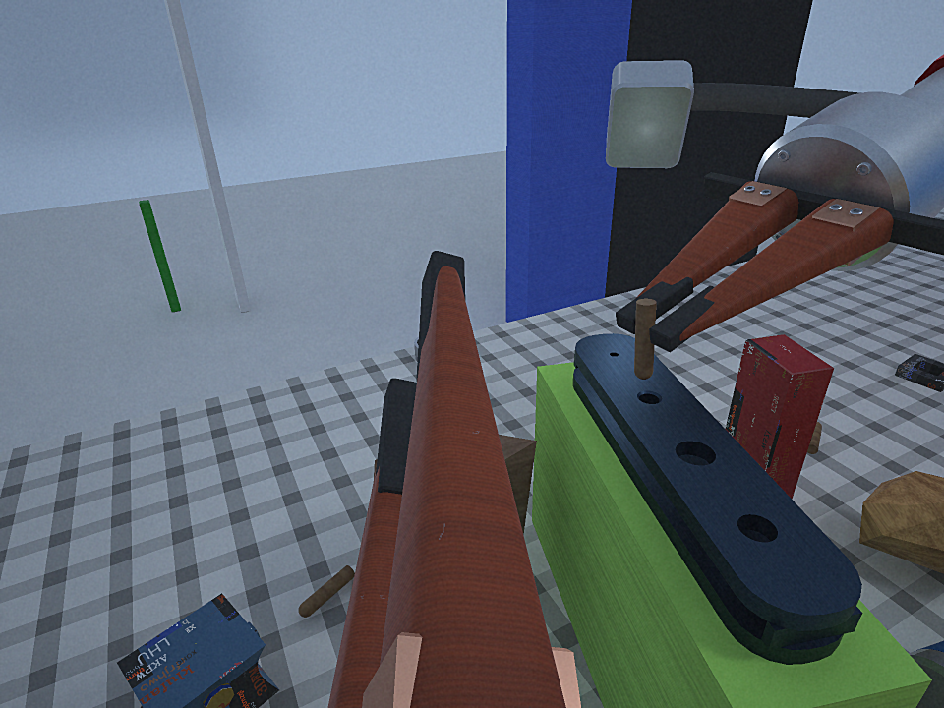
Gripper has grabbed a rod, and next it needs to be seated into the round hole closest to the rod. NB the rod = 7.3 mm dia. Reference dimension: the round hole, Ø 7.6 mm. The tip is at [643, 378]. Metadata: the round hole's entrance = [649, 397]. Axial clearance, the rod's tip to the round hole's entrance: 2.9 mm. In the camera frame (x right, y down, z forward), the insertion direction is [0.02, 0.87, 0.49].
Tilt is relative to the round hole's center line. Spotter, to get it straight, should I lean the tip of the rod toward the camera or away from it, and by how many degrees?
Away from the camera, 4°
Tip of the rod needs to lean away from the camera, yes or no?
Yes
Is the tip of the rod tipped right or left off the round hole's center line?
right
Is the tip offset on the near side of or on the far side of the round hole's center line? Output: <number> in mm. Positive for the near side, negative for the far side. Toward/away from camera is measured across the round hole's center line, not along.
-8.6
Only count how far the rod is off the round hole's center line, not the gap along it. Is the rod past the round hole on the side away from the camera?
Yes
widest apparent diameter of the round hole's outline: 21 px
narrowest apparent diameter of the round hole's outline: 10 px
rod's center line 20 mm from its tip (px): [645, 331]
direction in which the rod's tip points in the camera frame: [0.08, 0.91, 0.42]
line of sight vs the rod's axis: 63°
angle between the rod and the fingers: 74°
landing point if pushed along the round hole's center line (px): [642, 384]
